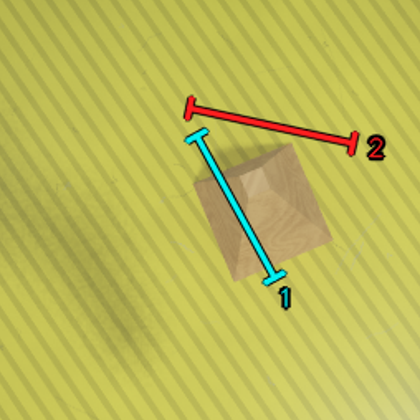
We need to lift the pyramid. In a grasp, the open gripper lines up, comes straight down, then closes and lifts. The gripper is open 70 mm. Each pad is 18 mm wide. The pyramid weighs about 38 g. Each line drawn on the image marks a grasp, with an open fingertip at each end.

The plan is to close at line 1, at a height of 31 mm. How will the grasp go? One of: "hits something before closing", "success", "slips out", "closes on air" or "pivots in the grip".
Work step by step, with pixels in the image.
Open fingertips: (196, 135) and (274, 277)
Way in: clear.
The fingers overlap it by 28 mm from their tips.
Width at the pads: 29 mm
Once gripped, the pads press on it about 20° from head-on.
Weight: about 38 g
Center of mass: (260, 204), 8 mm horizontally from the middle of where it's gripped
The pads can hold that.
Answer: success
